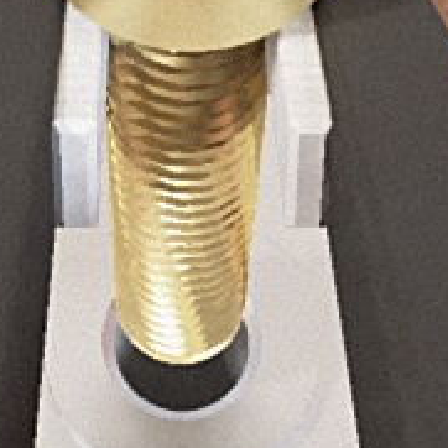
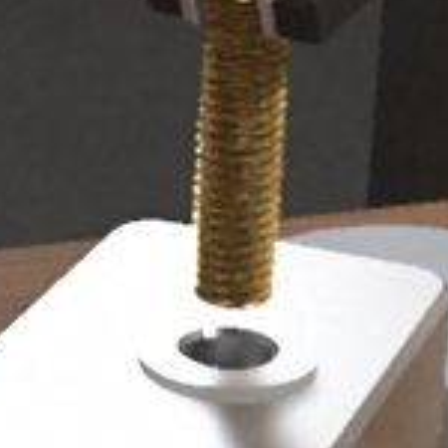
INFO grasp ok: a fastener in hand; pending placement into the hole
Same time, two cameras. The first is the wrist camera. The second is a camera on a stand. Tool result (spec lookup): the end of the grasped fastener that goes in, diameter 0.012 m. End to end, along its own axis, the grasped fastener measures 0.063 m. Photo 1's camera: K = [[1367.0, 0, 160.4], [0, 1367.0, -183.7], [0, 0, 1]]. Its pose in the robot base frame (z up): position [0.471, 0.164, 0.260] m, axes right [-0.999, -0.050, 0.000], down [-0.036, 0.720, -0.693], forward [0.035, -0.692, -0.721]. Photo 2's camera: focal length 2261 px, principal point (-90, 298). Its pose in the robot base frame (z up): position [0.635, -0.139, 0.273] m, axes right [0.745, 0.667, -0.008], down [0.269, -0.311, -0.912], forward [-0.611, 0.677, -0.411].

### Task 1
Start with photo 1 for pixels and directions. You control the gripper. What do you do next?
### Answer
It's lined up and straight, so push it straight in.
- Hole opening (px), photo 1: (181, 337)
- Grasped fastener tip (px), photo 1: (180, 301)
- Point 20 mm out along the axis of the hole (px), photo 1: (184, 238)
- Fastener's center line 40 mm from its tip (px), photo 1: (186, 49)
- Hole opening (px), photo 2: (227, 347)
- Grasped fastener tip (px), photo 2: (232, 295)
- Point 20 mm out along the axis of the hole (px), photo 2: (234, 218)
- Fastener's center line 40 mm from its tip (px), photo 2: (247, 24)
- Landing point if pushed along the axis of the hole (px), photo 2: (229, 347)
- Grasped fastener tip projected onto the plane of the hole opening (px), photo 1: (179, 339)
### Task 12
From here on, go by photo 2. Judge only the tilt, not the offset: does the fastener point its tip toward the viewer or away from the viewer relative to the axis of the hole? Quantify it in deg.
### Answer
0 degrees
